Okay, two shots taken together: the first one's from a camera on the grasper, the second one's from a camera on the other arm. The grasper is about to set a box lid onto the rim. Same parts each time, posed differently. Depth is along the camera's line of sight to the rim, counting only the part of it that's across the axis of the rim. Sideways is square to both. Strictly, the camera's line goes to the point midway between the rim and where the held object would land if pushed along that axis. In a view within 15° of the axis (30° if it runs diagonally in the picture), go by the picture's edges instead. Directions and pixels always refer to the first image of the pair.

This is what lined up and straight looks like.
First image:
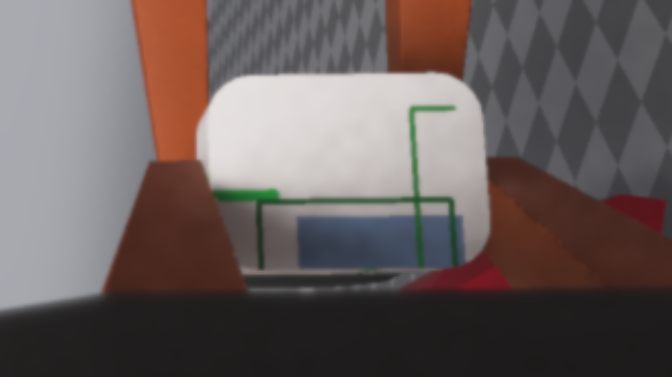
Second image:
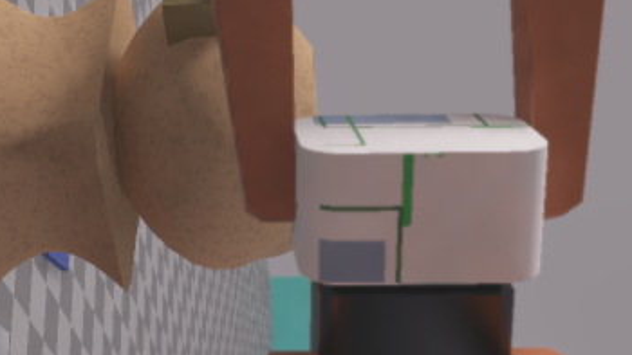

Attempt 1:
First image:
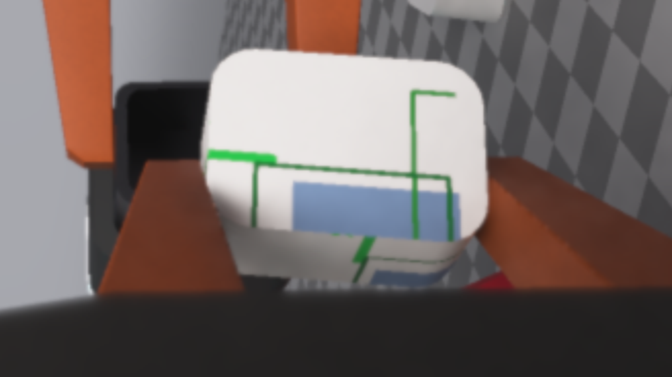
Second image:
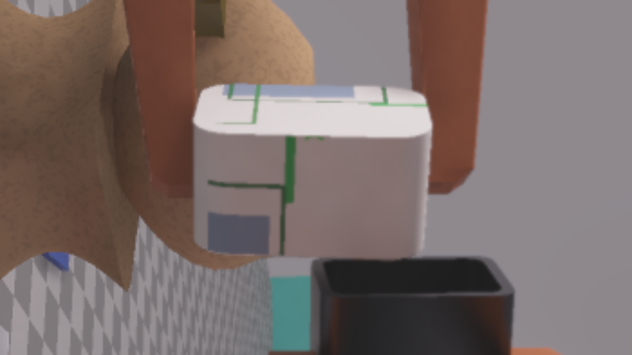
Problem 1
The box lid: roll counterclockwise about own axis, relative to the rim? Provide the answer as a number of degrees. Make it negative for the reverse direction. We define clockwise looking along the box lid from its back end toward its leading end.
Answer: -5
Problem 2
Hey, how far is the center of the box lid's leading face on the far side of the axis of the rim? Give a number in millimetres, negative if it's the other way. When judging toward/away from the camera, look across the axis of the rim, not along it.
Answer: -1.9
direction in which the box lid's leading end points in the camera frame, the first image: [0.04, 0.46, 0.89]

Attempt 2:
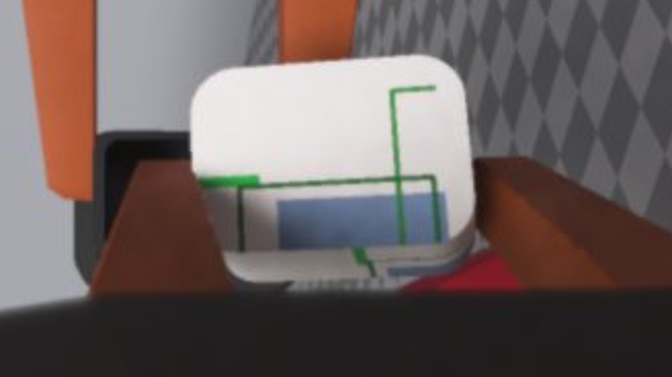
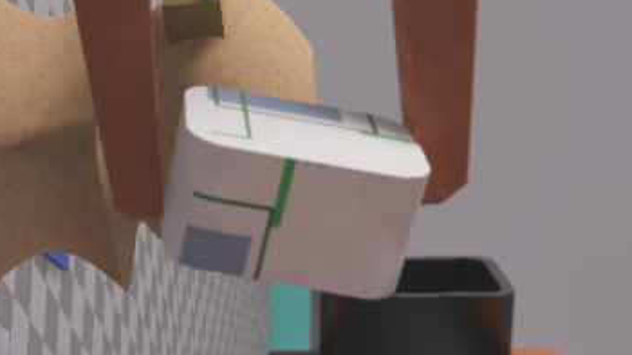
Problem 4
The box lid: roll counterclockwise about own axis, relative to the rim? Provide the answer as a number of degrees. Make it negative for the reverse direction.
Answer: +1
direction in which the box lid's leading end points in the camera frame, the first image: [0.27, 0.35, 0.89]

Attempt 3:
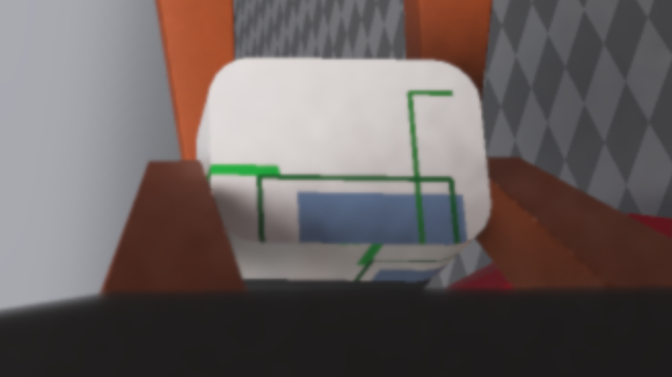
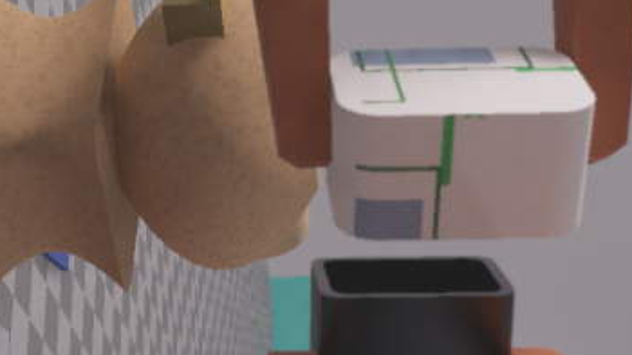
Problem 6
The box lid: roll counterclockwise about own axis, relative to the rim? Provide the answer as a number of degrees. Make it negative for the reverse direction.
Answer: -1
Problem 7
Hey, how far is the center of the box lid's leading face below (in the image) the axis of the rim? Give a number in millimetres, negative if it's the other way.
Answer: -0.9
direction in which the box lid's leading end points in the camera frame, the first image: [0.02, 0.40, 0.92]
